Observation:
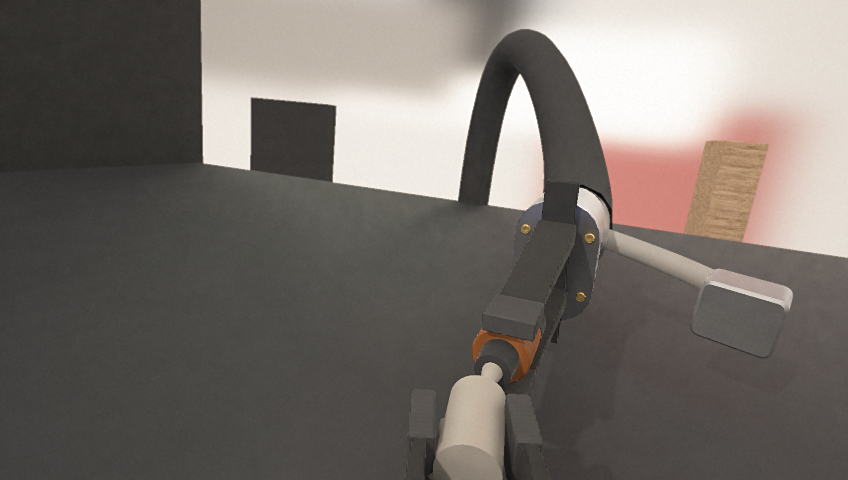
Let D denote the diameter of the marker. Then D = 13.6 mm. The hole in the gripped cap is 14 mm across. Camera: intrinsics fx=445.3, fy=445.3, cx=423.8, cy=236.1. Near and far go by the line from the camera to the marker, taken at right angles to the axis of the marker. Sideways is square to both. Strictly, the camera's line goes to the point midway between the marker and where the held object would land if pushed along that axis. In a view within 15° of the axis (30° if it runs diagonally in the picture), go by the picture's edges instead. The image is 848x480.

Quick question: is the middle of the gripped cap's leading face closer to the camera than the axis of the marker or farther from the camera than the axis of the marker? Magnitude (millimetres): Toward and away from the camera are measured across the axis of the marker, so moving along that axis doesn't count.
0.1 mm closer
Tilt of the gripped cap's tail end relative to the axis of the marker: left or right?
Right
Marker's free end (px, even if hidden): (486, 383)
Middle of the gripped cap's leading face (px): (478, 399)
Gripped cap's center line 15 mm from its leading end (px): (472, 434)
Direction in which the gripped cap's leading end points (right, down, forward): [0.21, -0.28, 0.94]
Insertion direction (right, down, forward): [0.40, -0.25, 0.88]
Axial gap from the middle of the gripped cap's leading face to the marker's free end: 8.7 mm
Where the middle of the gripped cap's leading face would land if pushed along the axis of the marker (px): (486, 383)
